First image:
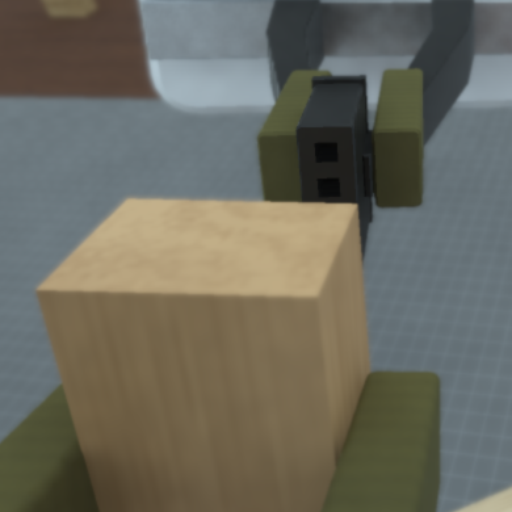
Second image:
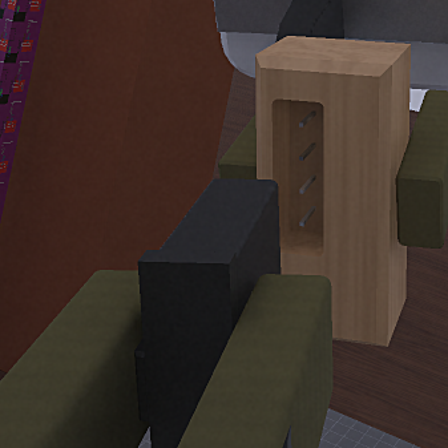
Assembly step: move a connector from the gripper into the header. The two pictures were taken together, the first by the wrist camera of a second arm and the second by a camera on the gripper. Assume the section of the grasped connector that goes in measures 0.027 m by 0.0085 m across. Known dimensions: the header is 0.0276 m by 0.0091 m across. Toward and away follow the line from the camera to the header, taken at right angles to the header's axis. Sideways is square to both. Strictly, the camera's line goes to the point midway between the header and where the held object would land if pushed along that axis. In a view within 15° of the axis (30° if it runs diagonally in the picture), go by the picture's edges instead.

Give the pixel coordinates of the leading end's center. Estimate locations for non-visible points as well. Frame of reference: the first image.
[330, 204]

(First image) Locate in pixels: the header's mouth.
[302, 347]

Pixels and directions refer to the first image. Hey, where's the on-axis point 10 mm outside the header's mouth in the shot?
[326, 290]

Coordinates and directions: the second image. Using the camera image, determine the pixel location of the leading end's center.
[248, 276]

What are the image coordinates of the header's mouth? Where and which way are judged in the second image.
[298, 178]

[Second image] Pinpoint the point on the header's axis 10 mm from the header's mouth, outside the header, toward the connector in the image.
[274, 205]

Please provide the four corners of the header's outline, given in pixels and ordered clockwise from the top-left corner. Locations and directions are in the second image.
[271, 98], [323, 102], [323, 257], [273, 251]

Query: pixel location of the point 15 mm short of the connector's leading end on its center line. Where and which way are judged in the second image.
[206, 359]

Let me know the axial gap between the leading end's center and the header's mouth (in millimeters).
29 mm

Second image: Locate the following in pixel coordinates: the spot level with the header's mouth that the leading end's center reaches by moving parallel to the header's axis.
[325, 179]

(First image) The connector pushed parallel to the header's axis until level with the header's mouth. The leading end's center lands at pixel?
[261, 343]

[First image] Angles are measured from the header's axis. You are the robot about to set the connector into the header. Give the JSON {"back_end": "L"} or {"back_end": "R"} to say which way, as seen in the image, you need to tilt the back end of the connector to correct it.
{"back_end": "R"}

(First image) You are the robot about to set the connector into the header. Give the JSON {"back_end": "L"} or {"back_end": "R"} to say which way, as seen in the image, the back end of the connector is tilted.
{"back_end": "L"}

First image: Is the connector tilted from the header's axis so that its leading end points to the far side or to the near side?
near side

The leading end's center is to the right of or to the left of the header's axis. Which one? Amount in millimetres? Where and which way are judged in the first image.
left, 5 mm

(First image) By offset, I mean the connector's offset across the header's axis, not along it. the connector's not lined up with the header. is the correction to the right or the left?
to the right

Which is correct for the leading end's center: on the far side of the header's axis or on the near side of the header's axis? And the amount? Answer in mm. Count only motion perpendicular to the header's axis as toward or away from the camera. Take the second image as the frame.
near side, 3 mm

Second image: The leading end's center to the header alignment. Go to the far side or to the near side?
far side
